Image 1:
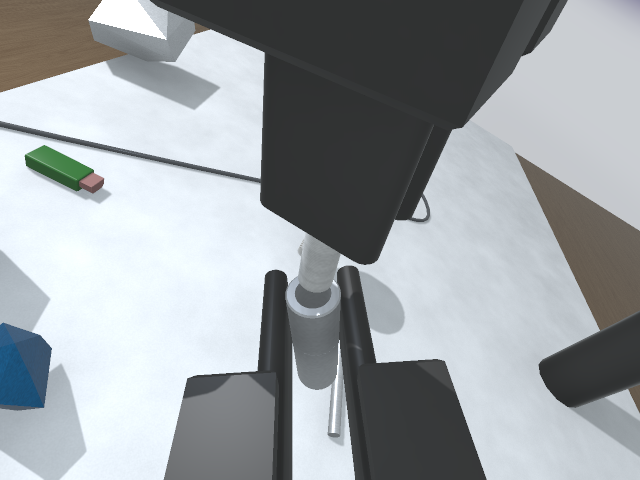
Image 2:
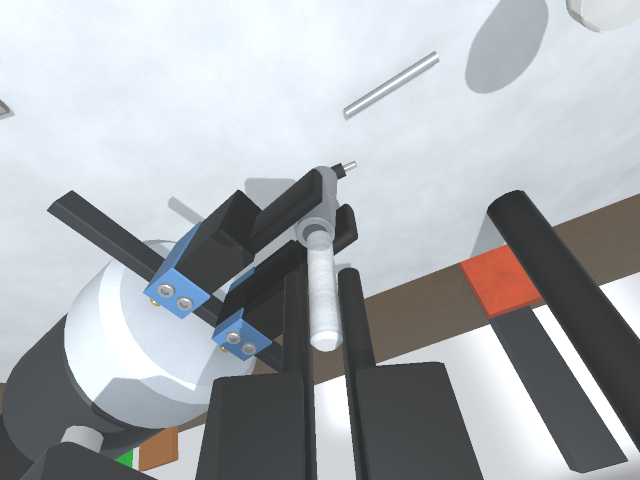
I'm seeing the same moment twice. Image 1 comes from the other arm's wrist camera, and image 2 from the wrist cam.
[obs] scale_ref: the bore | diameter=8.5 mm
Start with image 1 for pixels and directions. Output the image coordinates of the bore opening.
[313, 292]
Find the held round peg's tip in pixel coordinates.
[314, 281]
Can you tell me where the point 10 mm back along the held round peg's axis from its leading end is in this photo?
[321, 252]
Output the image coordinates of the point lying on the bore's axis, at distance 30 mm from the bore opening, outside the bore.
[307, 190]
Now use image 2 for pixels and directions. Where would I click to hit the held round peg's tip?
[319, 237]
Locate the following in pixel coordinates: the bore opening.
[315, 234]
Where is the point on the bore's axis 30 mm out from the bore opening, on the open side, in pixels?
[306, 299]
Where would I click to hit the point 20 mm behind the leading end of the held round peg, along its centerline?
[322, 285]
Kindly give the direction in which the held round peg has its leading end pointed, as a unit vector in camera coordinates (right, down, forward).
[-0.05, -0.66, 0.75]
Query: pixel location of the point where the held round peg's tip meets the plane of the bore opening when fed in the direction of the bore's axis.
[319, 233]
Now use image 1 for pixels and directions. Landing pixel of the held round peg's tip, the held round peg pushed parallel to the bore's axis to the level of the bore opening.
[315, 287]
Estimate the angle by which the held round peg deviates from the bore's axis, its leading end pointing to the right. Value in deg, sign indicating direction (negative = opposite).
-10
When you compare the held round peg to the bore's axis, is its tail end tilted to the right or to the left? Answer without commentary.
right
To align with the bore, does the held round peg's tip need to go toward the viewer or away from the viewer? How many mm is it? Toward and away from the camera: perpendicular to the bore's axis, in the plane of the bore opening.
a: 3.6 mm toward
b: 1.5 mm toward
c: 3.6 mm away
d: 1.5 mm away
b
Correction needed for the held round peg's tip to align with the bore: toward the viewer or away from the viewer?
toward
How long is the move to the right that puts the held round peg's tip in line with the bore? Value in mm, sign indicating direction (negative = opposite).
-0.5
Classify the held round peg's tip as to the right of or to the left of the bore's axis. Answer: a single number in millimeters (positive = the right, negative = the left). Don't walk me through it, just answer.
+0.5
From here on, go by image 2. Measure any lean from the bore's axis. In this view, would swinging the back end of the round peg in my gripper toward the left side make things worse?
No
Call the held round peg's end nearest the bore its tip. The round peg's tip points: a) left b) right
a
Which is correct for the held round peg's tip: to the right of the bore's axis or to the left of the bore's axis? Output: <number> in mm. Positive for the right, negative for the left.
+1.4
